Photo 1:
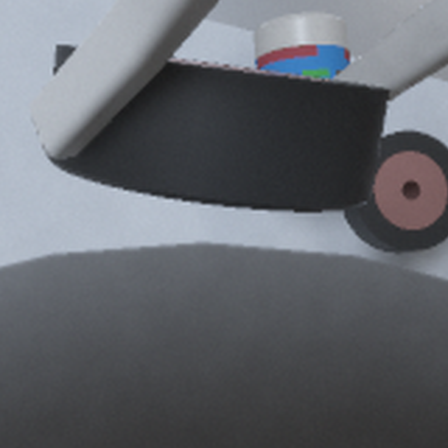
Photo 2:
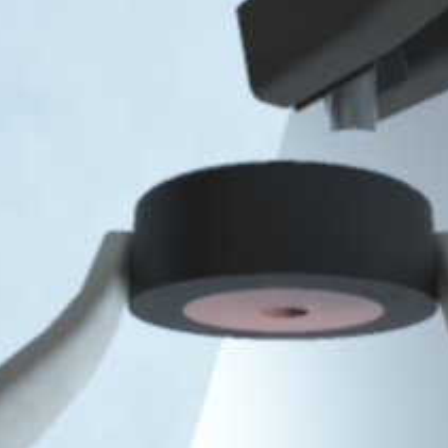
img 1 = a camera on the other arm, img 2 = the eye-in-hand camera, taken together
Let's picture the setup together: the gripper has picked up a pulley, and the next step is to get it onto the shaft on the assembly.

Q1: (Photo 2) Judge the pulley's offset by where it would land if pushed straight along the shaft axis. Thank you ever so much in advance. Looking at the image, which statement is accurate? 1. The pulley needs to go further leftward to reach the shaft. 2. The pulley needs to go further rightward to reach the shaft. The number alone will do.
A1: 2
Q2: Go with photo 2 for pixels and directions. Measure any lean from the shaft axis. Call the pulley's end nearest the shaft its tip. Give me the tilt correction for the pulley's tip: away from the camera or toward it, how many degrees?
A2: Toward the camera, 9°
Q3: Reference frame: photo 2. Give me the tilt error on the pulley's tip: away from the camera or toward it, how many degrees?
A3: Away from the camera, 9°
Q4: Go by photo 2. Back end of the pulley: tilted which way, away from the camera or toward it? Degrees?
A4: Toward the camera, 9°
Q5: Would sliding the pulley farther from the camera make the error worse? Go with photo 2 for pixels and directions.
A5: Yes
